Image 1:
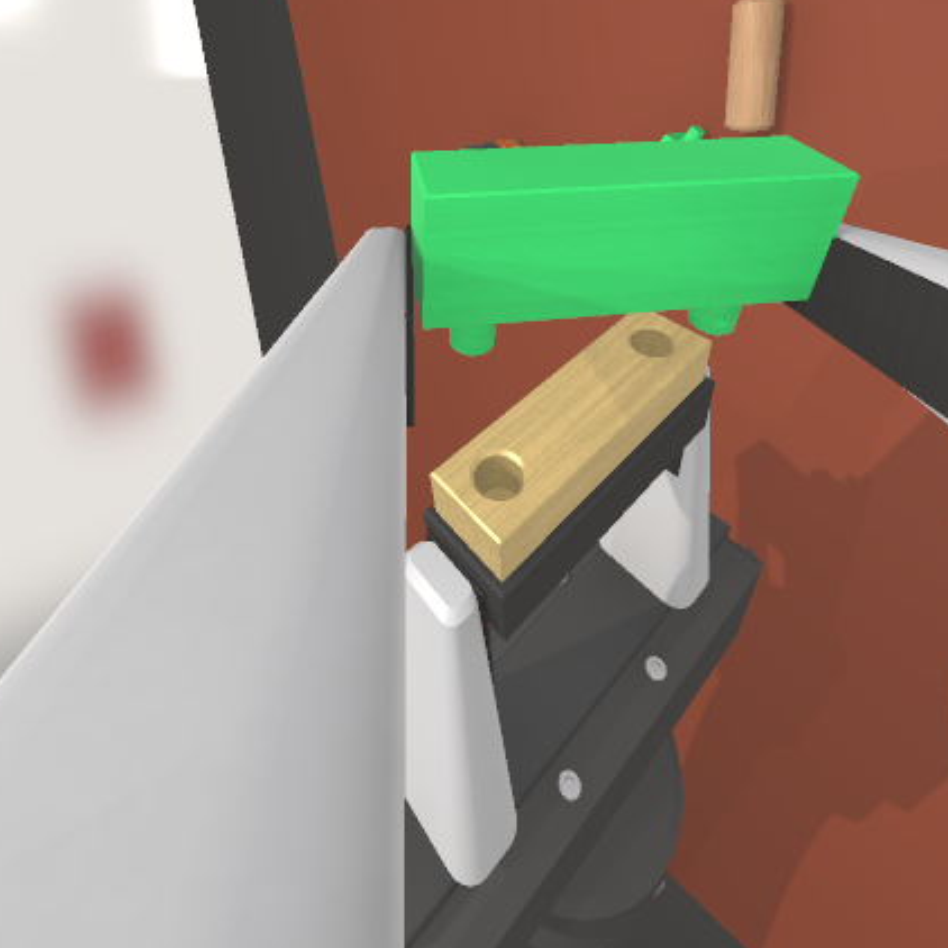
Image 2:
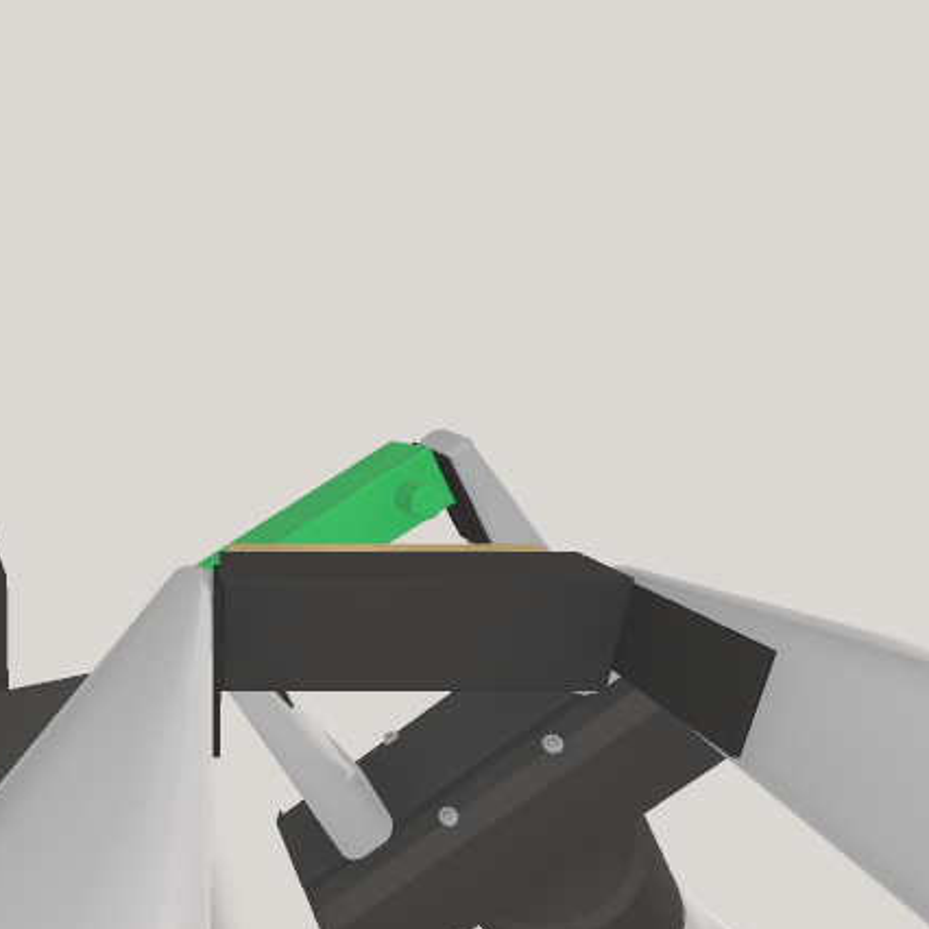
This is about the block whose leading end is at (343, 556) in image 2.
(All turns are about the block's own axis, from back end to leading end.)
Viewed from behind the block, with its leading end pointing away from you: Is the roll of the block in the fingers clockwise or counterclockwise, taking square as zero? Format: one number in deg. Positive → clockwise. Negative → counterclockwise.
-6
